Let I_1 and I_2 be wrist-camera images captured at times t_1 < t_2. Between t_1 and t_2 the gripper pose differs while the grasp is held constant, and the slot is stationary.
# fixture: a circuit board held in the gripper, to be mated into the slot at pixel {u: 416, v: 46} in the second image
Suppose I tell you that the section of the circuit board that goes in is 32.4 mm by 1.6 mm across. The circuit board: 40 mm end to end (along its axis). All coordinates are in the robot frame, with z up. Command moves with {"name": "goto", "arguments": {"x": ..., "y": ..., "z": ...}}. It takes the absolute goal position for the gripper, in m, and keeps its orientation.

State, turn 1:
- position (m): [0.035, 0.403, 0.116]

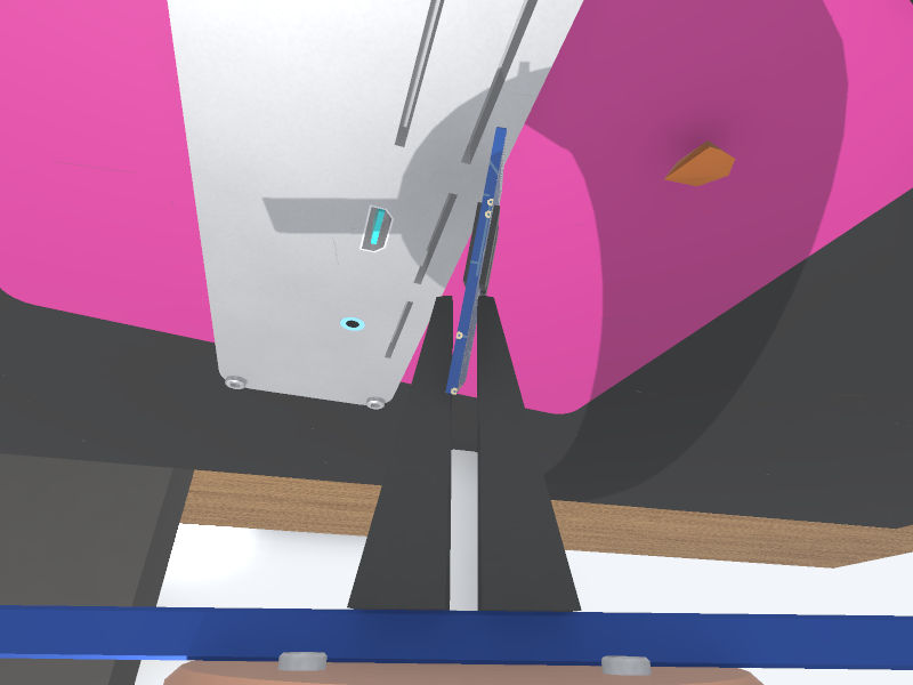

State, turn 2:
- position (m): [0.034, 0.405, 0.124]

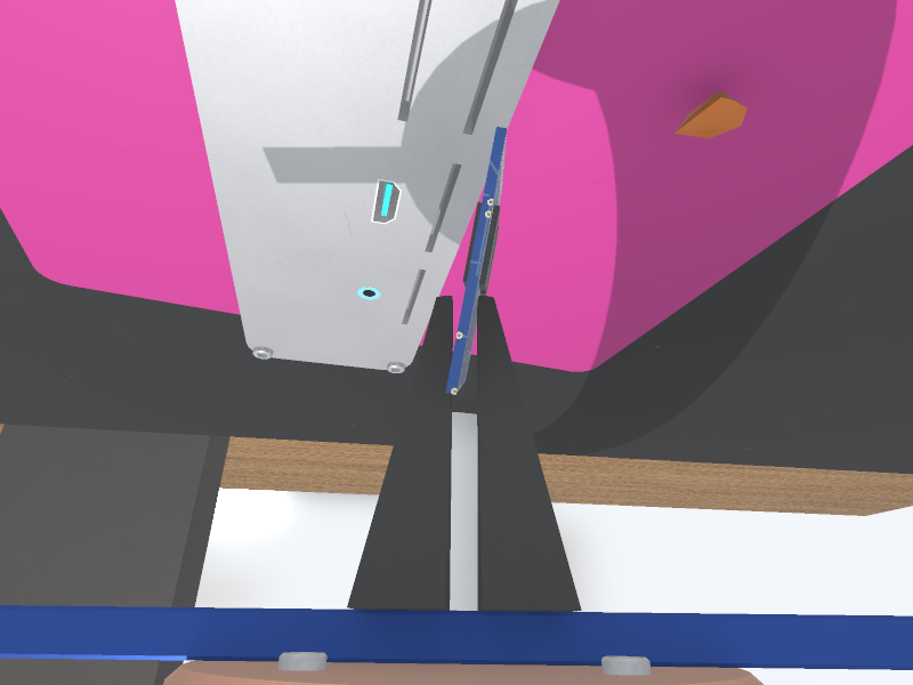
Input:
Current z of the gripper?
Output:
0.124
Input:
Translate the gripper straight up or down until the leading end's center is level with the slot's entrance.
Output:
{"name": "goto", "arguments": {"x": 0.034, "y": 0.405, "z": 0.107}}
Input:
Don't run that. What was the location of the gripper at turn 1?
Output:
[0.035, 0.403, 0.116]
